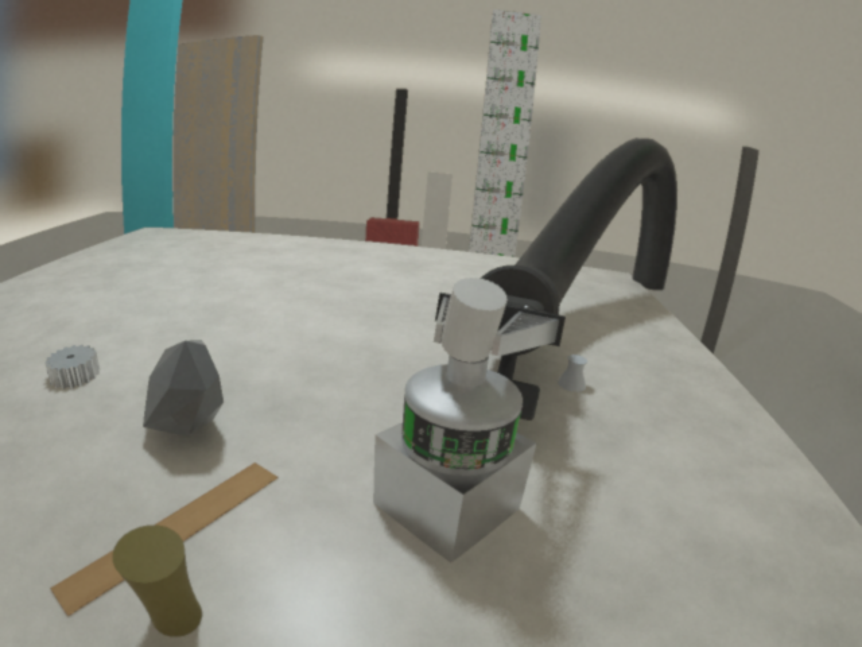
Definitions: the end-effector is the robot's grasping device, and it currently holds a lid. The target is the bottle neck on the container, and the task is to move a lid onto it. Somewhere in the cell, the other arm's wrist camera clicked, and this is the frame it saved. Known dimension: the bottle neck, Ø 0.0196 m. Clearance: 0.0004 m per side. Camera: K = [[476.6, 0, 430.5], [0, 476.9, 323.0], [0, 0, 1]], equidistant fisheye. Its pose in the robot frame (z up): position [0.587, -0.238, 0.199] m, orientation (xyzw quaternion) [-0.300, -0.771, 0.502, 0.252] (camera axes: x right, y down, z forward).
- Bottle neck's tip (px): [469, 353]
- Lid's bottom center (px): [465, 344]
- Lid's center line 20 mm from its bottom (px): [474, 312]
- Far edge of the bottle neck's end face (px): [470, 345]
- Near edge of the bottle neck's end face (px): [468, 362]
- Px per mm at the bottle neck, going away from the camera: 0.9
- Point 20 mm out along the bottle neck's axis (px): [474, 315]
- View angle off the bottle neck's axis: 65°
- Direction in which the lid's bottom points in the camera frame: [-0.16, 0.77, 0.62]
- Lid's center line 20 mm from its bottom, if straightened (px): [470, 305]
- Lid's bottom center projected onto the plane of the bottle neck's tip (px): [464, 352]
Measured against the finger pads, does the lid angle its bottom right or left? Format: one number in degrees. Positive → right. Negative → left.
-10
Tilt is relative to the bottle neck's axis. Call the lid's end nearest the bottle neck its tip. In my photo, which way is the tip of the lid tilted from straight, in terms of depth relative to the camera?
Away from the camera
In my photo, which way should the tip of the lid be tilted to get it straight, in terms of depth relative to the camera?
Toward the camera
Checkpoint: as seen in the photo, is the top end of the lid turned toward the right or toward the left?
right
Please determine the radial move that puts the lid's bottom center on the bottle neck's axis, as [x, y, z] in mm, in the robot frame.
[-0.8, 2.2, 0.0]
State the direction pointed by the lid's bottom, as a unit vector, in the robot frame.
[-0.15, -0.26, -0.95]
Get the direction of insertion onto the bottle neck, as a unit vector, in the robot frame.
[0.00, 0.00, -1.00]
